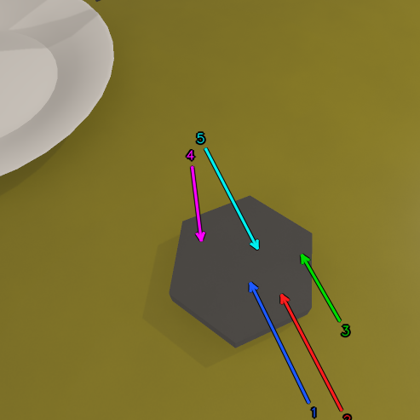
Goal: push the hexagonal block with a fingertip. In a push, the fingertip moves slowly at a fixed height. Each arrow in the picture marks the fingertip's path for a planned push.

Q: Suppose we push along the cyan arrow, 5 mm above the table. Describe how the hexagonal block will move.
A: It slides, and turns clockwise by about 10° (seen from above).
